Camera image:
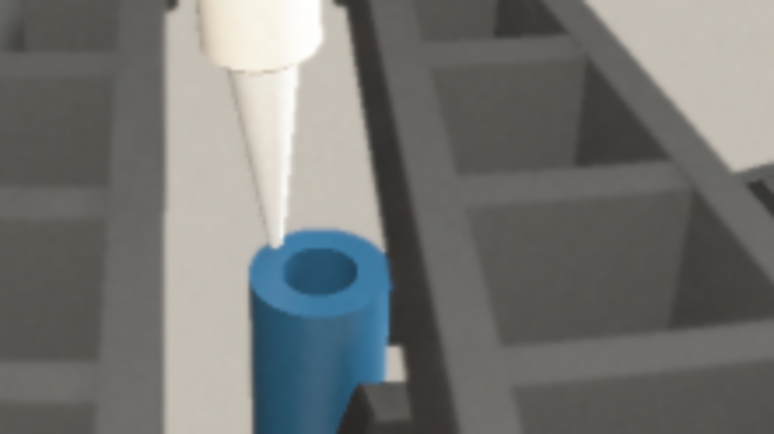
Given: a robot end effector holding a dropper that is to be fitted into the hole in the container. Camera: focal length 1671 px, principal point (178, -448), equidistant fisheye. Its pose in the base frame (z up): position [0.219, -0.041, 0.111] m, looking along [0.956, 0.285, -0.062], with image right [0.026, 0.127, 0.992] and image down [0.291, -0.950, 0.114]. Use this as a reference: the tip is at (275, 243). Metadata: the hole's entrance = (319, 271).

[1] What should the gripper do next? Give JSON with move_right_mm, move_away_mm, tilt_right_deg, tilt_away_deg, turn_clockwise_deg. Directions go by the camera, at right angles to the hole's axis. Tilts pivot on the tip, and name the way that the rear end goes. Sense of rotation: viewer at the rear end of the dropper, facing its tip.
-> {"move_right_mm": 4.4, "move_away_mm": -4.3, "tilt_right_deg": 3, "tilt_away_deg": -2, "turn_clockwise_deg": 0}
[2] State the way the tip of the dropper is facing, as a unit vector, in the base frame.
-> [0.51, -0.84, 0.18]
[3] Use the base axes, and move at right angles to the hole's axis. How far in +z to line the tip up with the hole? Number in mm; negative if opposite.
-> 4.5
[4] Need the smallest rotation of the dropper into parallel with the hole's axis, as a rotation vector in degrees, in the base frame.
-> [2, 2, 2]
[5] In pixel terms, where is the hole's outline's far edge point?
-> (318, 247)
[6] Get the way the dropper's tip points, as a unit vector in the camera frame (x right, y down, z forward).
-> [0.08, 0.97, 0.23]
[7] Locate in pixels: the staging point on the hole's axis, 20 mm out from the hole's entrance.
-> (320, 108)
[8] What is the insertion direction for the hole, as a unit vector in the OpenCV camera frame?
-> [0.04, 0.96, 0.26]
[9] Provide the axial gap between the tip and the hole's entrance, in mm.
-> 0.2 mm
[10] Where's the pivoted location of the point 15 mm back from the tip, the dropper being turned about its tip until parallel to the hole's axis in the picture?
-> (273, 124)
